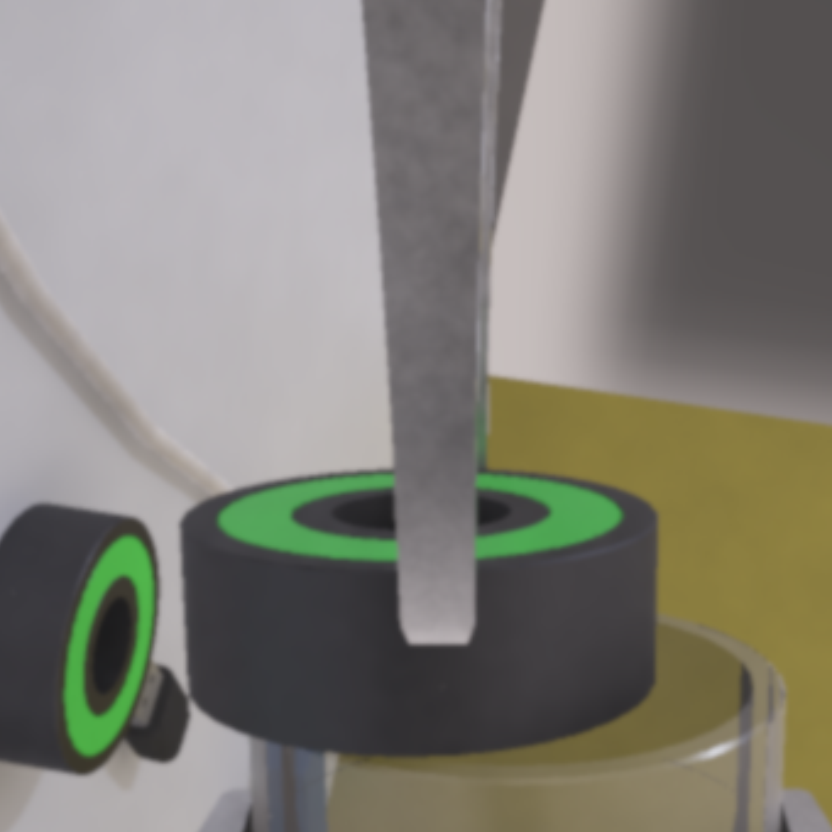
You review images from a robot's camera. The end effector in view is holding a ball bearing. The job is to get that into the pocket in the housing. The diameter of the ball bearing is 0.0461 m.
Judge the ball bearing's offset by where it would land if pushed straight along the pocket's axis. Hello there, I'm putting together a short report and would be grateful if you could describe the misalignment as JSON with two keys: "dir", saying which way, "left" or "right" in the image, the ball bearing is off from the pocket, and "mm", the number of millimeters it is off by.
{"dir": "left", "mm": 9}

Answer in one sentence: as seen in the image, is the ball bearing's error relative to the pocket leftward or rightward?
Its error is leftward.

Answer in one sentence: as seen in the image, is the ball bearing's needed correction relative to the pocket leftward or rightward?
Its needed correction is rightward.
